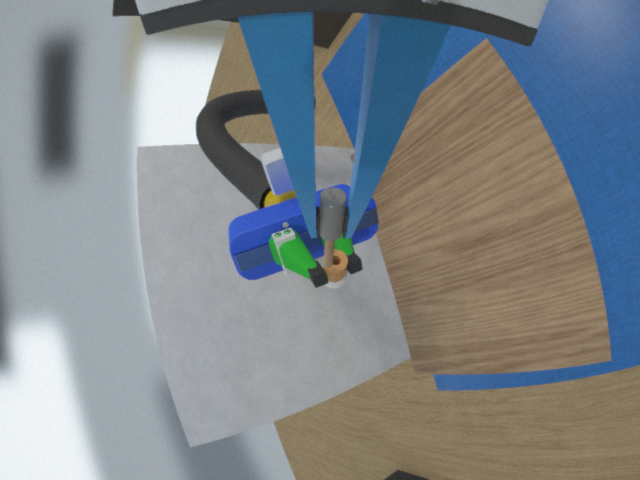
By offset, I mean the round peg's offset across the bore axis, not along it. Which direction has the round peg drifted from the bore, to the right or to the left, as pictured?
It has drifted to the left.
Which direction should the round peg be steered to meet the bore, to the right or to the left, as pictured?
It should be steered to the right.
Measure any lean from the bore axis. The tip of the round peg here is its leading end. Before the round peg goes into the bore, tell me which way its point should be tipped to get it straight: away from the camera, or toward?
Away
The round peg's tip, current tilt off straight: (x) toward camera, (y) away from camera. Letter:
x
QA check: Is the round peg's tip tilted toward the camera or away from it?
The tip is tilted 3° toward the camera.
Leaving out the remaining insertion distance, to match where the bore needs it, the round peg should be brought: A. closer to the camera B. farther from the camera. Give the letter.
B
